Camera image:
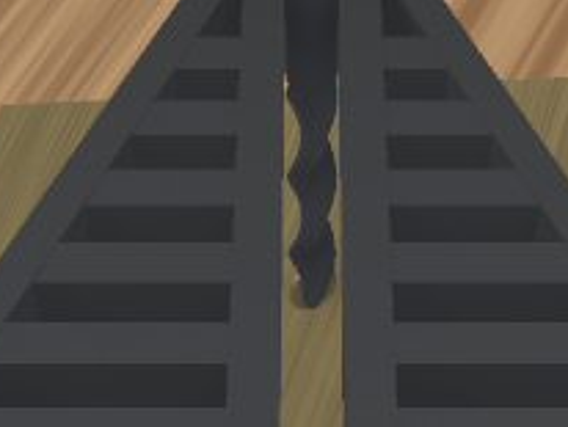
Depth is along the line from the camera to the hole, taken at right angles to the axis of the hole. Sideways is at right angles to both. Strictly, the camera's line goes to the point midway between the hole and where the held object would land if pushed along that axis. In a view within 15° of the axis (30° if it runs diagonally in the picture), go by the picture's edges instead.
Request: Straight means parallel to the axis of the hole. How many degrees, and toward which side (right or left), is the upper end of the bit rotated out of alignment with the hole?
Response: 22° to the right
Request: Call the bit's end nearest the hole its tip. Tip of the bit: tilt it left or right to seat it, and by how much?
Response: Right by 22°
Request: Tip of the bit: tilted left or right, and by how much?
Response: Left by 22°
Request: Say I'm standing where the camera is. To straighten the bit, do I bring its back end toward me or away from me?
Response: Away
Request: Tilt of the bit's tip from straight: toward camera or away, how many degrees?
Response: Away, 18°
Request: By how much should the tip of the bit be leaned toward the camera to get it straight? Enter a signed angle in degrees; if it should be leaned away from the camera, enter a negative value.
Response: 18°
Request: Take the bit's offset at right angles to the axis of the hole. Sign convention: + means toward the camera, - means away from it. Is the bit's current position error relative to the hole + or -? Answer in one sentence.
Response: The error is +.
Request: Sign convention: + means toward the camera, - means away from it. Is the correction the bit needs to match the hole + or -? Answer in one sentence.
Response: The correction is -.
